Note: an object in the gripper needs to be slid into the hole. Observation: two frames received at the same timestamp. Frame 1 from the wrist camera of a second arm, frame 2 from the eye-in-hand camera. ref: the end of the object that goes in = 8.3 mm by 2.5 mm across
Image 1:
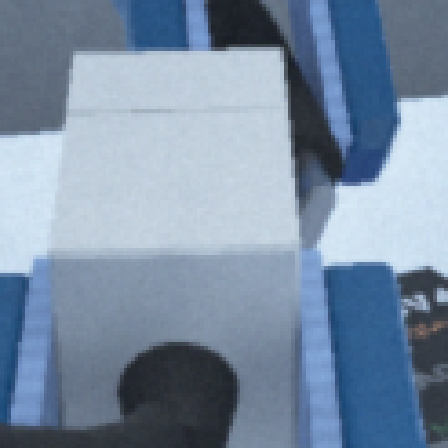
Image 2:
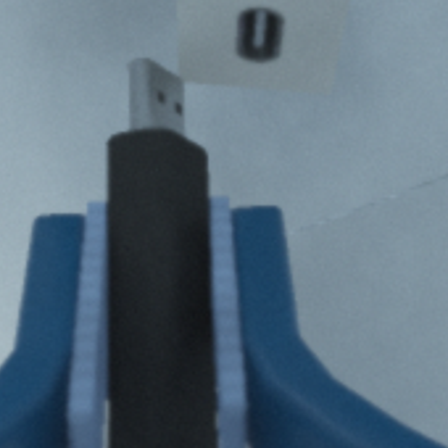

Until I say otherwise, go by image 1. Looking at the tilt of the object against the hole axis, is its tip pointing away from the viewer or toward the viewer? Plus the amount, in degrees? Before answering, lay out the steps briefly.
Tip at (305, 235)
30 mm back along its center line: (246, 90)
If it were straight, that would be at (286, 45)
The difference has a component of 40.7 px away from the viewer
At about 9.68 px/mm, that's 40.7 / 9.68 = 4.2 mm
Its rear end leans asin(4.2 / 30) = 8° that way, so its tip points toward the viewer
Answer: 8° toward

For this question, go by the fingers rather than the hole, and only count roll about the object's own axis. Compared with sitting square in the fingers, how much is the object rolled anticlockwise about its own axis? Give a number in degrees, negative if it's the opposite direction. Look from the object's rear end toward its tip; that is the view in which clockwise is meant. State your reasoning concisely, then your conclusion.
Across its tip, its midline runs from (290, 230) to (320, 240)
Square in the fingers, that would run from (289, 237) to (322, 233)
So it's rolled about 25° anticlockwise
Answer: 25

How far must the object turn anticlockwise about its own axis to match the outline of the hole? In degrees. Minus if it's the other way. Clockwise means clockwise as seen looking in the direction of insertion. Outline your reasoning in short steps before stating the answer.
Across its tip, its midline runs from (290, 230) to (320, 240)
Matched to the hole, that would run from (289, 237) to (322, 233)
So it's rolled about 25° anticlockwise
Answer: -25

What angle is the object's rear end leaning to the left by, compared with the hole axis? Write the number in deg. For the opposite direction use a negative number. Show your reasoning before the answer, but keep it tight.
Tip at (305, 235)
30 mm back along its center line: (246, 90)
If it were straight, that would be at (286, 45)
The difference has a component of 42.7 px to the left
At about 11.03 px/mm, that's 42.7 / 11.03 = 3.9 mm
Its rear end leans asin(3.9 / 30) = 7° that way, so its tip points to the right
Answer: 7

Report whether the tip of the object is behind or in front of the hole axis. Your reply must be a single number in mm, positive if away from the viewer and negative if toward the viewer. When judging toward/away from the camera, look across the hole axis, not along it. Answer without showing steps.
6.5

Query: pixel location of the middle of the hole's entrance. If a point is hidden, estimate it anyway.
(181, 174)

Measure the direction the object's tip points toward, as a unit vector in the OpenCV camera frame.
[0.19, 0.26, -0.95]

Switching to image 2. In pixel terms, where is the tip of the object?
(156, 70)

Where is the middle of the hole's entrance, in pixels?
(259, 35)

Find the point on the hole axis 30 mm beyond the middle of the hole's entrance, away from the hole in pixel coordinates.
(232, 379)

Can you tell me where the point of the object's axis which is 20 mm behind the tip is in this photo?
(161, 291)

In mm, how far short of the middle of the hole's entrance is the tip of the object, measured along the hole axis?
1.0 mm

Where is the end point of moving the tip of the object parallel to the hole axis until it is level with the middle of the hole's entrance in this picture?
(157, 60)

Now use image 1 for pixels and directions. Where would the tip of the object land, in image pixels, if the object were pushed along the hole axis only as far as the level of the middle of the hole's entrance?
(306, 243)

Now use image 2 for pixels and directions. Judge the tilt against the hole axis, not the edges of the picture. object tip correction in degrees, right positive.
7

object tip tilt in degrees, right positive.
-7
